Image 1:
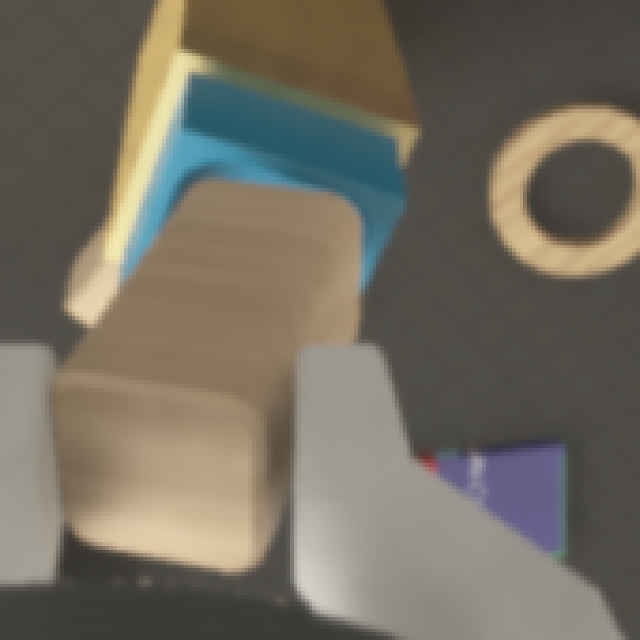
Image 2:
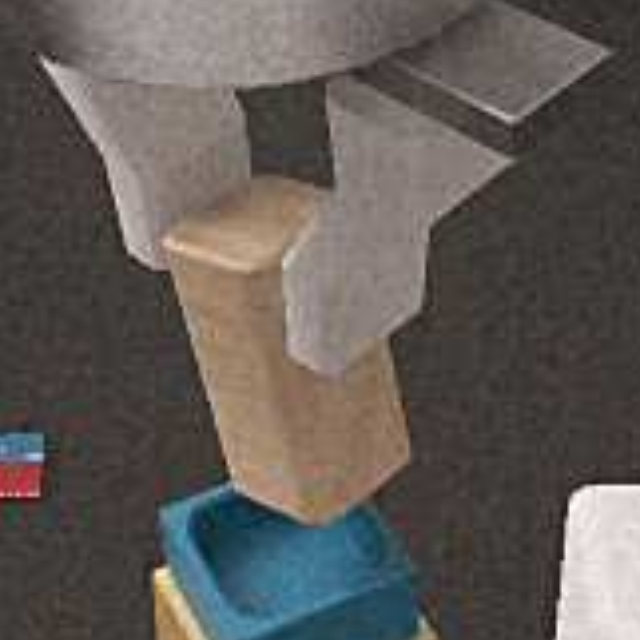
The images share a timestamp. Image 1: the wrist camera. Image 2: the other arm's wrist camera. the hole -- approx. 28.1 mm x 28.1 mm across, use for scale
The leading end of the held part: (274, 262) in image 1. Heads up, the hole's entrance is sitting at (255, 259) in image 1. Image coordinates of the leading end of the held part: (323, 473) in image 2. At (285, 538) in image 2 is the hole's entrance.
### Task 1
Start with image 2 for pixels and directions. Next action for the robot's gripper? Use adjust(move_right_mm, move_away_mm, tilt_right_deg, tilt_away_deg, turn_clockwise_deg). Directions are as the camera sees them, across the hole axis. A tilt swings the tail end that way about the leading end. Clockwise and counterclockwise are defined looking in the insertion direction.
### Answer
adjust(-7.6, -3.0, 8, -13, 20)

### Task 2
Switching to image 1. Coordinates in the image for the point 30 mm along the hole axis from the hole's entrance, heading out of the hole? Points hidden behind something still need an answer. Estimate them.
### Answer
(251, 384)

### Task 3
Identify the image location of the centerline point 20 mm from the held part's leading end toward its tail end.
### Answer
(231, 339)

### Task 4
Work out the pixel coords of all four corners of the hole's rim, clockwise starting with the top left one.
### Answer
(194, 152), (379, 211), (310, 358), (136, 306)

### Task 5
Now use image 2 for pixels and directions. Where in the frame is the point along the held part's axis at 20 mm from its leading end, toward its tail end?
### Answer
(298, 375)

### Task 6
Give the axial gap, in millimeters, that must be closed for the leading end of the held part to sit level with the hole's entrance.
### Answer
13 mm

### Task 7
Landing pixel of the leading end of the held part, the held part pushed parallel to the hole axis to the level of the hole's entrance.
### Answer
(327, 521)

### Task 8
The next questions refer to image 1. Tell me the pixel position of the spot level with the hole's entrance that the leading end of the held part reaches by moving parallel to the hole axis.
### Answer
(274, 215)

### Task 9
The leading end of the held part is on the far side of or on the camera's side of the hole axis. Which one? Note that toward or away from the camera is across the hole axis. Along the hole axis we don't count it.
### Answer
camera's side

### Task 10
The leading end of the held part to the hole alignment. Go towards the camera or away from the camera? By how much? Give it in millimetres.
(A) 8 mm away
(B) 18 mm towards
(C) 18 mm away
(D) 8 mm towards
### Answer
A
